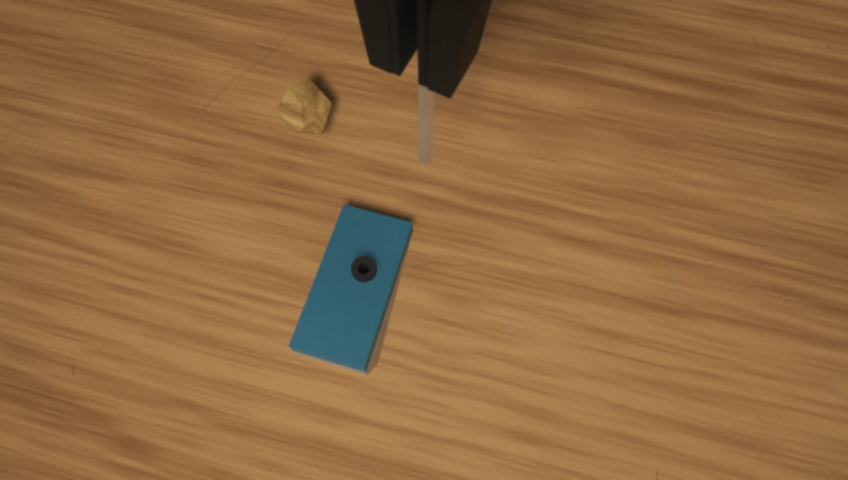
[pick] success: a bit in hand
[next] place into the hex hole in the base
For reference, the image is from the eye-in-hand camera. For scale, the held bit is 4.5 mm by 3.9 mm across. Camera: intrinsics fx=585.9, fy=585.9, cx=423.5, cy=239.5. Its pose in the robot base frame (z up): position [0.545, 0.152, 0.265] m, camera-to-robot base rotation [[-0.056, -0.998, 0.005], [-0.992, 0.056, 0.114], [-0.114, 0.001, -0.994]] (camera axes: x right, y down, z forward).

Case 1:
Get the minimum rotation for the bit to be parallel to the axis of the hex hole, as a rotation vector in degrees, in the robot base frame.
[0, -3, 0]
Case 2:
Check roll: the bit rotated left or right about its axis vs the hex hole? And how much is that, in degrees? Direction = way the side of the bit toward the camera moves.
Left, 10 deg
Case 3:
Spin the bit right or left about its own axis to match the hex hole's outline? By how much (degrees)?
Right, 10 deg
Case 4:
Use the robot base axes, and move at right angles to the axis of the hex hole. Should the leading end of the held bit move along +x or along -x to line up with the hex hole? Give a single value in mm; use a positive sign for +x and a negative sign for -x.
0.0
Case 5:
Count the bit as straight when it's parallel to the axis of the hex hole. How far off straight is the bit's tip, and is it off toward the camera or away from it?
3°, toward the camera
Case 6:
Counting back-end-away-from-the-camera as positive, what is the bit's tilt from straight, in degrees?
3 degrees
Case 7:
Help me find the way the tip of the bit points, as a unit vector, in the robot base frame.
[-0.43, 0.13, -0.89]
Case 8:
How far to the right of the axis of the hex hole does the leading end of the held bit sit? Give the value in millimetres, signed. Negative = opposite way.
25.8
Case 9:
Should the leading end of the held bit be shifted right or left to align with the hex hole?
Left
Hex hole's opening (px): [363, 267]
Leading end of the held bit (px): [425, 158]
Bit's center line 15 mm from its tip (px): [425, 127]
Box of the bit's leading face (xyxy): [418, 152, 432, 164]
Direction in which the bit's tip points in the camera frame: [0.00, 0.43, 0.90]
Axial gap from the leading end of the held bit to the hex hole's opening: 86.1 mm
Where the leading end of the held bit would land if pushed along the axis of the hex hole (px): [424, 264]
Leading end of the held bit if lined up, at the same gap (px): [335, 163]
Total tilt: 3 deg
